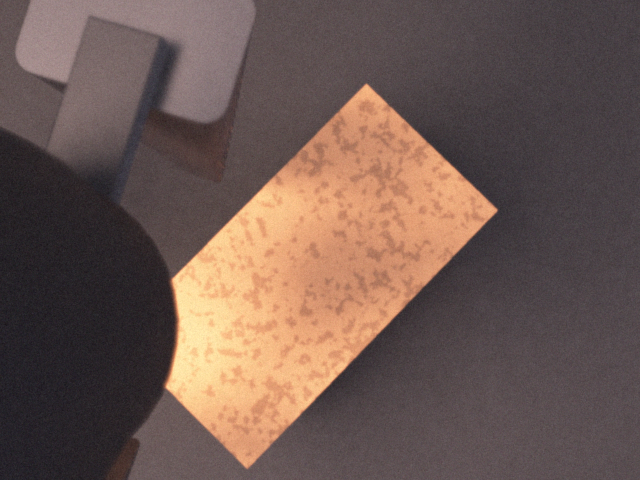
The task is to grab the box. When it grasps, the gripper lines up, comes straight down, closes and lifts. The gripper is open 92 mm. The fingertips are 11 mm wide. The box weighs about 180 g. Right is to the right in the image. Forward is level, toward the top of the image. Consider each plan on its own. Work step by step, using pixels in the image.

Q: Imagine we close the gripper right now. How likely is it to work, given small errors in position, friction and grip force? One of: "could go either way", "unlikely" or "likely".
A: Open fingertips: (126, 435) and (205, 179)
Their height above the table: 94 mm
Way in: clear.
Between the pads: nothing. They close 10 mm short of it.
Answer: unlikely

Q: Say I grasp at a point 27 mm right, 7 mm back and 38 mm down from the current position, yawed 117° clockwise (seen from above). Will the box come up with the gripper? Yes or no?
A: Open fingertips: (173, 240) and (338, 399)
Their height above the table: 56 mm
Way in: clear.
The fingers overlap it by 29 mm from their tips.
Width at the pads: 66 mm
Once gripped, the pads press on it head-on.
Weight: about 180 g
Center of mass: (309, 274), 28 mm horizontally from the middle of where it's gripped
The pads can hold that.
Answer: Yes

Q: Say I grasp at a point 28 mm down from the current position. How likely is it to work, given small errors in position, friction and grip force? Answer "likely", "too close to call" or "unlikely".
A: Open fingertips: (145, 418) and (216, 189)
Their height above the table: 67 mm
Way in: clear.
The fingers overlap it by 18 mm from their tips.
They meet a corner or a slope.
That's too steep for friction to hold.
Answer: unlikely

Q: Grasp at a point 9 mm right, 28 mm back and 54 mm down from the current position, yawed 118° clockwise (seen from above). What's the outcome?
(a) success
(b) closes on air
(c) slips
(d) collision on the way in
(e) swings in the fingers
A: Open fingertips: (139, 290) and (293, 446)
Their height above the table: 40 mm
Way in: clear.
The fingers overlap it by 44 mm from their tips.
Width at the pads: 66 mm
Once gripped, the pads press on it head-on.
Weight: about 180 g
Center of mass: (309, 274), 56 mm horizontally from the middle of where it's gripped
The pads can hold that.
Answer: a

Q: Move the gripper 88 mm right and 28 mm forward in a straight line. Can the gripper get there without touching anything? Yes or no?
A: Path of the gripper's tip: (166, 305) to (420, 225)
Height above the table: 94 mm to 94 mm
Nothing is in the way.
Answer: Yes
